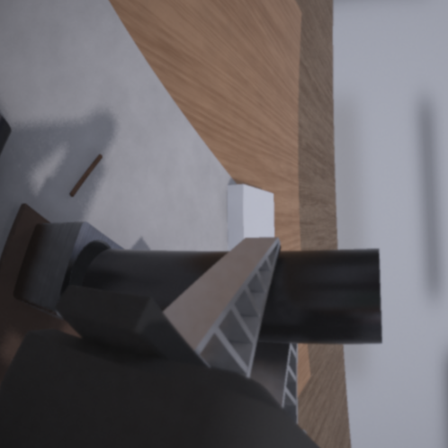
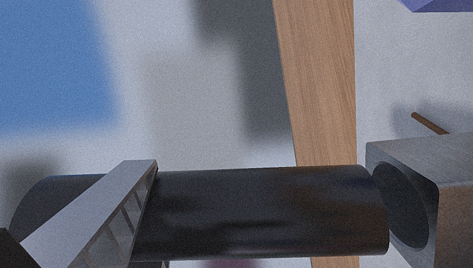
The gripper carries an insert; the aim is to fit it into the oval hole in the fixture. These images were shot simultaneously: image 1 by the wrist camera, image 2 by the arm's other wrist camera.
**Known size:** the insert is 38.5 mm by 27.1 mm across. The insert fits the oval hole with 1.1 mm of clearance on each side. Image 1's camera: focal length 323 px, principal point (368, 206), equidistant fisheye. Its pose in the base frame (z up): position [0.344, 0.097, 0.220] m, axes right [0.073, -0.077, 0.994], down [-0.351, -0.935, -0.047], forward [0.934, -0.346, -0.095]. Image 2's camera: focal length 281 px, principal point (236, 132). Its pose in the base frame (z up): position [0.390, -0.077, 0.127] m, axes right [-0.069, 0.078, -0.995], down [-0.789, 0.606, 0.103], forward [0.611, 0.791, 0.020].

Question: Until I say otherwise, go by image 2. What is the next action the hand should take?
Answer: Tilt the insert's rear end 4 deg down in the image, pivoting on its tip. Twist it 22 deg counterclockwise, as seen from its rear end. Then slide it straight in.
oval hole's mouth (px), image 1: (94, 279)
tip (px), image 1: (105, 282)
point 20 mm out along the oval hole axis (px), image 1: (116, 283)
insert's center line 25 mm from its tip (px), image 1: (139, 286)
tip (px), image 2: (366, 205)
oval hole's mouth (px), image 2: (392, 202)
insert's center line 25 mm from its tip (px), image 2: (303, 207)
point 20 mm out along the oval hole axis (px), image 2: (342, 207)
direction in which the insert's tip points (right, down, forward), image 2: [1.00, -0.04, -0.03]
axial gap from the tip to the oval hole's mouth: 11 mm
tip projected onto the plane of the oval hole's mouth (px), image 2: (393, 203)
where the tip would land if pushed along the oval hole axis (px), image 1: (94, 280)
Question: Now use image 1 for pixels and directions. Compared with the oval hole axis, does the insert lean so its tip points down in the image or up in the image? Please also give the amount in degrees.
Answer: 1 deg down
